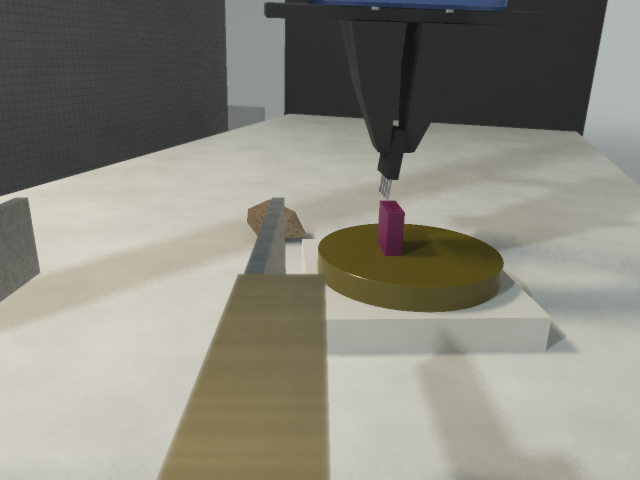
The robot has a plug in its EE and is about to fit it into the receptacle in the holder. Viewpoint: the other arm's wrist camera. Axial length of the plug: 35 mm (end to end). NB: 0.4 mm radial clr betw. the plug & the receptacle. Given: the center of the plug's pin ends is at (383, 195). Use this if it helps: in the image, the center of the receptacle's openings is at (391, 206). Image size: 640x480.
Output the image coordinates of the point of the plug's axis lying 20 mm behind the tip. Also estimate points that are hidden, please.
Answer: (390, 157)
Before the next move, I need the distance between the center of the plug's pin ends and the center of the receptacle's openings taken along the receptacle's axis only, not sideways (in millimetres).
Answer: 5
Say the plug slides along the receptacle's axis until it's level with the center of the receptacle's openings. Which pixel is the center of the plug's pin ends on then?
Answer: (382, 203)
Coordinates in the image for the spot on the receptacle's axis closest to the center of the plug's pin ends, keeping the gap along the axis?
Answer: (392, 197)
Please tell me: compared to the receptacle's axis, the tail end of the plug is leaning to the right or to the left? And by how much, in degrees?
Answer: 7° right
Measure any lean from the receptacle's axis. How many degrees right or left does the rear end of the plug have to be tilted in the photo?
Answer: 7° left.
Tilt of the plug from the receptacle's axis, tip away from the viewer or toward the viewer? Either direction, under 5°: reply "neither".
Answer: neither
